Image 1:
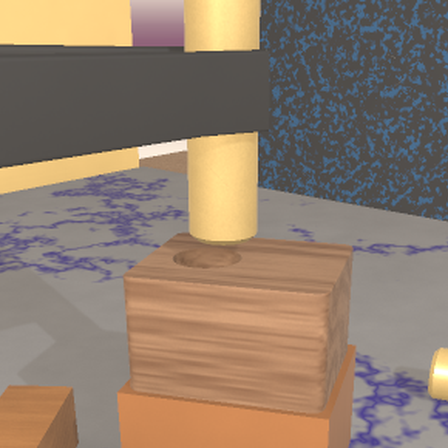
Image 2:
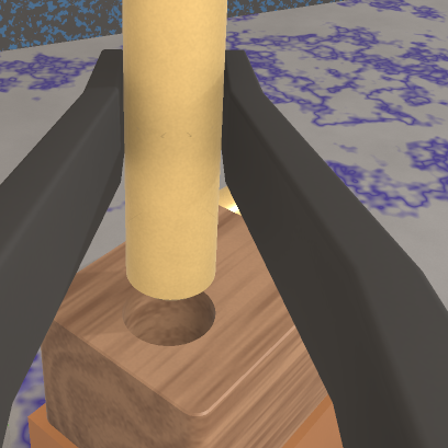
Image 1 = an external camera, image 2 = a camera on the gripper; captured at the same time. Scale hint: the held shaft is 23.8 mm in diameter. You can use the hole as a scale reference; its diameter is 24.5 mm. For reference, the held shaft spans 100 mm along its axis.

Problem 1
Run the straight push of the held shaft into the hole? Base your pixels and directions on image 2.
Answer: Not yet. Shift the held shaft 6.1 mm nearer to the camera. Then guide it straight in.
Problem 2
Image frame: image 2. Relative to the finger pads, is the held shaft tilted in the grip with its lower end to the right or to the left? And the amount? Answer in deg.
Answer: Left, 1°
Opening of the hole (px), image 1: (207, 257)
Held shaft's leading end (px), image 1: (223, 237)
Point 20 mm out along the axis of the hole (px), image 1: (206, 201)
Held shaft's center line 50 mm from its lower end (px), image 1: (222, 87)
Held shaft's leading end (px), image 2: (170, 275)
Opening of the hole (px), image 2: (168, 311)
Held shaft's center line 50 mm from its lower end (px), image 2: (173, 107)
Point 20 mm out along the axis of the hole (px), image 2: (168, 249)
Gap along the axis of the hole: 6.9 mm
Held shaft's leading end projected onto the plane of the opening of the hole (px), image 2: (170, 295)
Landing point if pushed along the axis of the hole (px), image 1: (223, 255)
